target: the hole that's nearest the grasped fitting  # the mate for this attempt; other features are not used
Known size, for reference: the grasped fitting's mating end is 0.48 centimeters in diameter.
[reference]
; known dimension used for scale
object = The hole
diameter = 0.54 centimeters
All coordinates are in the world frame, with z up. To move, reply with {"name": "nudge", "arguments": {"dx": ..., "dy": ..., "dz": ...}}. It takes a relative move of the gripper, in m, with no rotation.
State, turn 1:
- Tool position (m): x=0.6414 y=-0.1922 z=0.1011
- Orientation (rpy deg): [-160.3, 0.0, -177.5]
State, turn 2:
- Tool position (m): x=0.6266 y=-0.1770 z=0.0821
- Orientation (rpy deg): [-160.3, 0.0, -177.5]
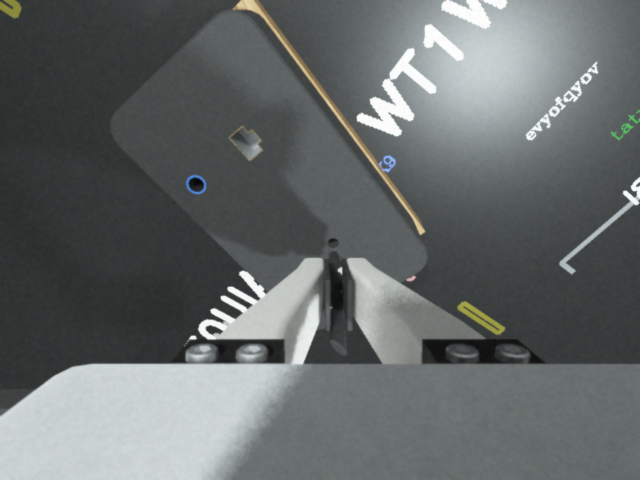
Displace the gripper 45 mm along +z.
{"name": "nudge", "arguments": {"dx": 0.0000, "dy": 0.0000, "dz": 0.0450}}
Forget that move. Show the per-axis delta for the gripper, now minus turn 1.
x=-0.0148 y=0.0152 z=-0.0190
